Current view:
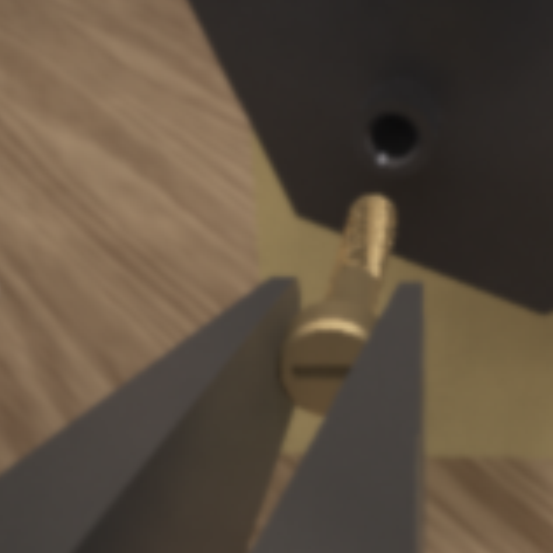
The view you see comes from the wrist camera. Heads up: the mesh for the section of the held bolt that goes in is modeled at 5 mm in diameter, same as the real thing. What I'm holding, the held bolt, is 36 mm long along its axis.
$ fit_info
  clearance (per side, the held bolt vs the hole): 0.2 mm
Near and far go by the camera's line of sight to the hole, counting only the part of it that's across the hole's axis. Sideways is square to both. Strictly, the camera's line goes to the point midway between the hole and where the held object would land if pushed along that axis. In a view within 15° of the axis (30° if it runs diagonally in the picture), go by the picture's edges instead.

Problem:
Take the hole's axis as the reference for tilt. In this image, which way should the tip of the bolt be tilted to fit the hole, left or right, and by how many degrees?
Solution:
Right, 2 degrees
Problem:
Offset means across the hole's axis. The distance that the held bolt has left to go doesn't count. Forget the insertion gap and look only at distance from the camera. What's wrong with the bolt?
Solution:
Too far from the camera.
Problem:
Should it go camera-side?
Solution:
Yes.
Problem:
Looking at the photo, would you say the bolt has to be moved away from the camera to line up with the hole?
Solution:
No
